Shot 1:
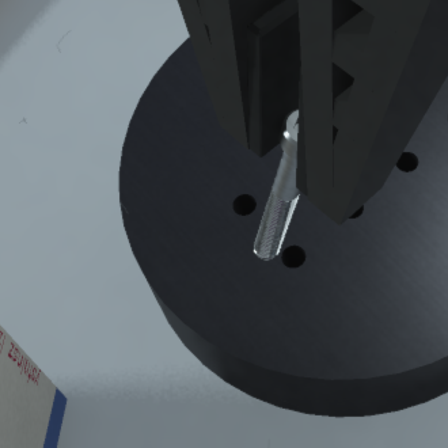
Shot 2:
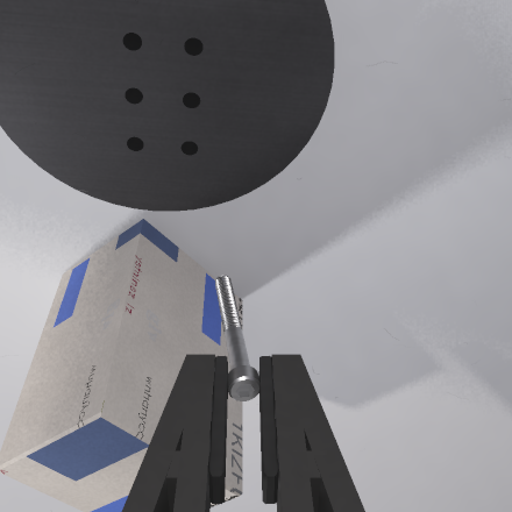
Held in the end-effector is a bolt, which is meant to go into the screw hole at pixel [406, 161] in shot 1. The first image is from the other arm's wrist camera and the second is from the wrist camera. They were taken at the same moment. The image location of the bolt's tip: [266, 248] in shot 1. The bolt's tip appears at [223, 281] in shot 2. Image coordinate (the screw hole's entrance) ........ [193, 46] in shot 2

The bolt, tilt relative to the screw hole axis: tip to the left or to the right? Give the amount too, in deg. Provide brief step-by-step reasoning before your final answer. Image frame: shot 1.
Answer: Tip at [266, 248]
10 mm back along its center line: [280, 207]
If it were straight, that would be at [257, 210]
The difference has a component of 22.8 px to the right
At about 9.32 px/mm, that's 22.8 / 9.32 = 2.4 mm
Its back end leans asin(2.4 / 10) = 14° that way, so its tip points to the left
Final answer: Left, 14 deg

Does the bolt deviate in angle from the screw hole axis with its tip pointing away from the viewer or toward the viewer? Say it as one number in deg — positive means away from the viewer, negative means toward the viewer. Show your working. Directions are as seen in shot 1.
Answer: If it were straight, the bolt would be seen about 25° from end-on
It's seen about 27° from end-on
Its back end leans 27 - 25 = 2° away from the viewer, so its tip points toward the viewer
Final answer: -2

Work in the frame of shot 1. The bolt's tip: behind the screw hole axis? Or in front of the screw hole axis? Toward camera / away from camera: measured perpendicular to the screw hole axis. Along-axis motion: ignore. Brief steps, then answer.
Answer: Shot 1: tip at [266, 248], screw hole at [406, 161]
Shot 2: tip at [223, 281], screw hole at [193, 46]
Let g be the gap along the axis, d the offset away from shot 1's camera, and s the offset to the right in shot 1
s ≈ -19.5 mm
In shot 1 it looks -10.6 mm out along the axis: 0.48 g + 0.87 d + 0.11 s = -10.6
In shot 2 it looks 39.7 mm out along the axis: 0.4 g - 0.47 d - 0.78 s = 39.7
Solving: g = 30.2 mm, d = -26.4 mm
Final answer: In front

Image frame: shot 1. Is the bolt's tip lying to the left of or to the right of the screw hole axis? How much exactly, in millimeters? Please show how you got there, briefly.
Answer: Tip at [266, 248], screw hole at [406, 161]
Gap along the axis ≈ 30.0 mm
Pushed straight in, it lands at [287, 336]
Its miss has a component of 131.6 px to the left
Scale that way ≈ 6.76 px/mm
Offset = 131.6 / 6.76 = 19.5 mm
Final answer: Left, 19.5 mm

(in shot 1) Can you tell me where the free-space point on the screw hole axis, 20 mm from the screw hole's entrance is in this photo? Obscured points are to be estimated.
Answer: [409, 92]

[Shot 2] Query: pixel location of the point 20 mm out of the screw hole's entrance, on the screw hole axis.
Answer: [184, 96]

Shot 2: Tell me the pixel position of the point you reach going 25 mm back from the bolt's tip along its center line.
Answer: [243, 383]

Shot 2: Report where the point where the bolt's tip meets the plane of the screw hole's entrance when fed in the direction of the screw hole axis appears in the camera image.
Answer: [226, 182]

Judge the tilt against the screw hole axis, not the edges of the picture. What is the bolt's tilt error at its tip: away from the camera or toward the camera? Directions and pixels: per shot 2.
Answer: The tip is off by 12° away from the camera.

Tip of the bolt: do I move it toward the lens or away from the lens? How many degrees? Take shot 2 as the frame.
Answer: Toward the lens, 12°
